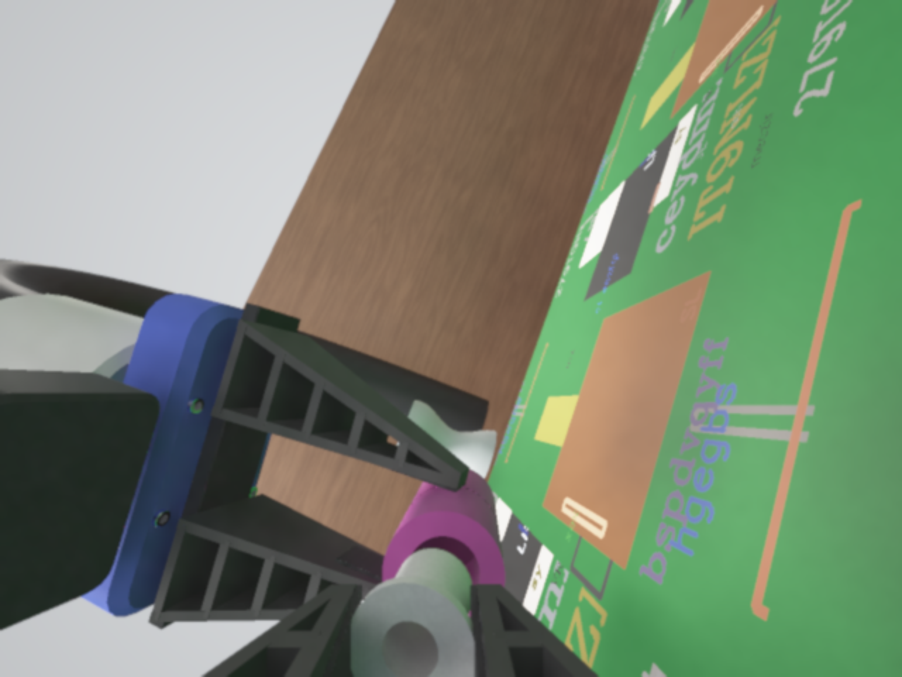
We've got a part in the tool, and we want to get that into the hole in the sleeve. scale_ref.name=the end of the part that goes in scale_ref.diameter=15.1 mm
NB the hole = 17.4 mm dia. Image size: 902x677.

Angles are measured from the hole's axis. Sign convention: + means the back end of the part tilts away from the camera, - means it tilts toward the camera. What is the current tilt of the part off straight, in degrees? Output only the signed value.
+4
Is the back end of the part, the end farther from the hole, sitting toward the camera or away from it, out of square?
Away from it
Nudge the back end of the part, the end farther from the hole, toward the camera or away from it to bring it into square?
Toward the camera
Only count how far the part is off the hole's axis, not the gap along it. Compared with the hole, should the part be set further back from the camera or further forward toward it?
Further back
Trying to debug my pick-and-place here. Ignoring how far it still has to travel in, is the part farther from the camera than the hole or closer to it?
Closer
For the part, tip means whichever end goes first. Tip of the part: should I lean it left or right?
Left.
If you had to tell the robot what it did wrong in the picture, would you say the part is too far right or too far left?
I'd say it's too far left.
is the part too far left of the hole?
yes
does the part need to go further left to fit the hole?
no
